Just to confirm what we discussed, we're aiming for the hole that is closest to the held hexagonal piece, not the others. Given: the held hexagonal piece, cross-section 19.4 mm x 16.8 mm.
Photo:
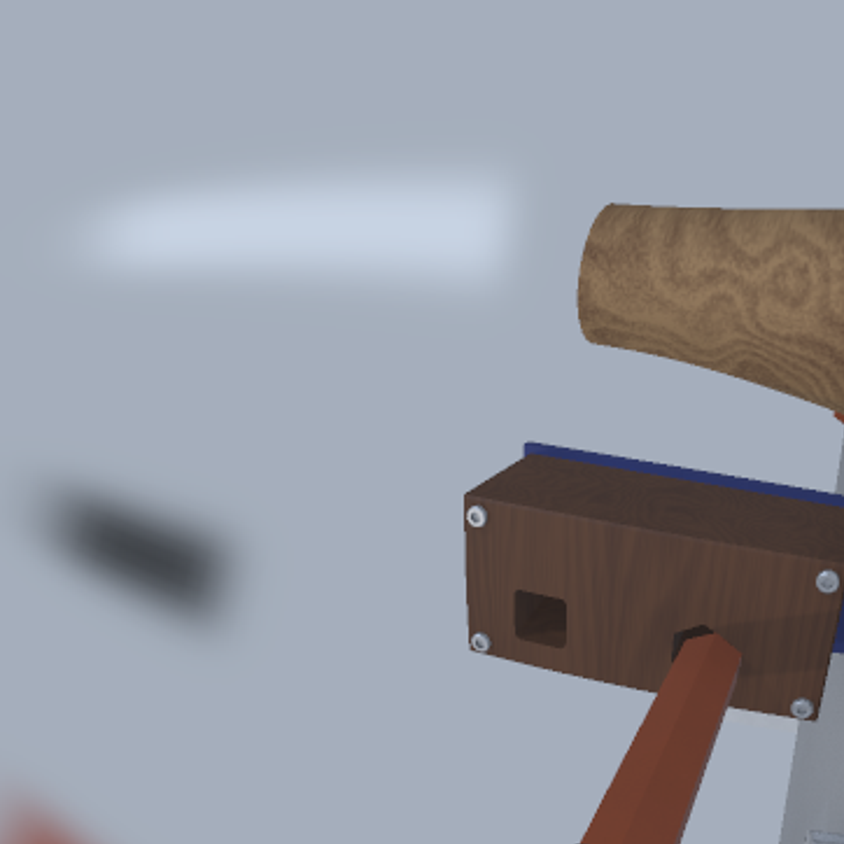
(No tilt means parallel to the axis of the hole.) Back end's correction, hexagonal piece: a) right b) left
a

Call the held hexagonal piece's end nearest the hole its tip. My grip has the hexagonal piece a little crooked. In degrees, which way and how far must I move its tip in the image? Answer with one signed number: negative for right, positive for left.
3.5°

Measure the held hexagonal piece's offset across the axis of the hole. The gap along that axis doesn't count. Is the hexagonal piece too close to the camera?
Yes.

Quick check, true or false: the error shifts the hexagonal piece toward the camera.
True

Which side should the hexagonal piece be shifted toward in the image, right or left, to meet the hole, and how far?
Left, 4 mm

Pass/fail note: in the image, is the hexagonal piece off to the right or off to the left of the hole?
Off to the right

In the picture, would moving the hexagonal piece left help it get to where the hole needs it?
Yes
